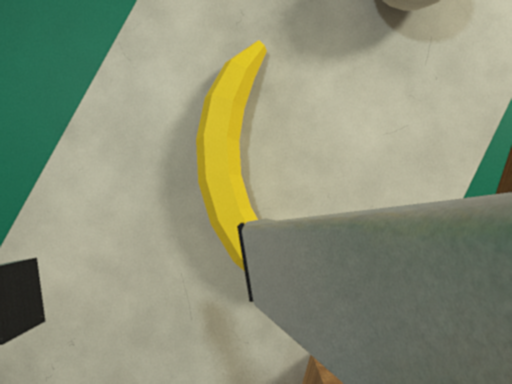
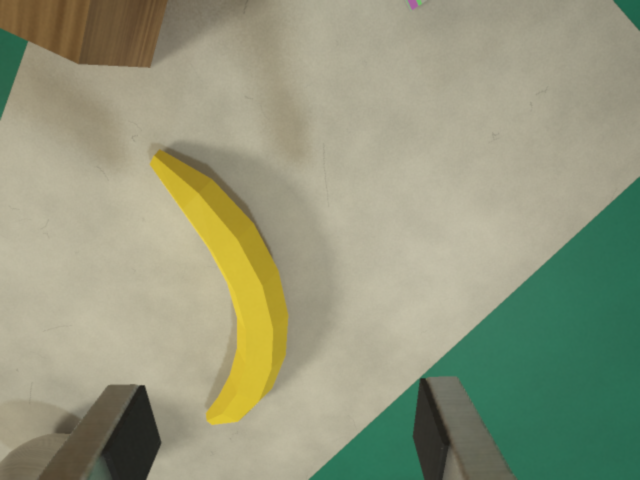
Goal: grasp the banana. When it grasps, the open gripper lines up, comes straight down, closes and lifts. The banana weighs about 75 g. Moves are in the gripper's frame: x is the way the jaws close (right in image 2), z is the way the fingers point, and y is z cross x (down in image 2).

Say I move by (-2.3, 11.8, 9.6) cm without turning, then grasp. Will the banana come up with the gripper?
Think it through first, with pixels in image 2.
Open fingertips: (216, 418) and (326, 416)
Their height above the table: 1.2 cm
Way in: a finger hits the banana at (214, 417).
Answer: No.

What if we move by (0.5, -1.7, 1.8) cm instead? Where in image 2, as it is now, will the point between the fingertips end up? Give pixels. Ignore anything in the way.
(303, 319)

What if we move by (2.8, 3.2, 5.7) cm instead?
(360, 354)

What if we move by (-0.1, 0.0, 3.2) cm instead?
(287, 335)

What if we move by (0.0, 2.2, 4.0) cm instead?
(295, 366)

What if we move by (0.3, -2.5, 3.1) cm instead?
(297, 273)

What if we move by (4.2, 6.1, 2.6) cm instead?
(403, 462)

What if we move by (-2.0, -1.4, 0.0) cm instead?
(204, 374)
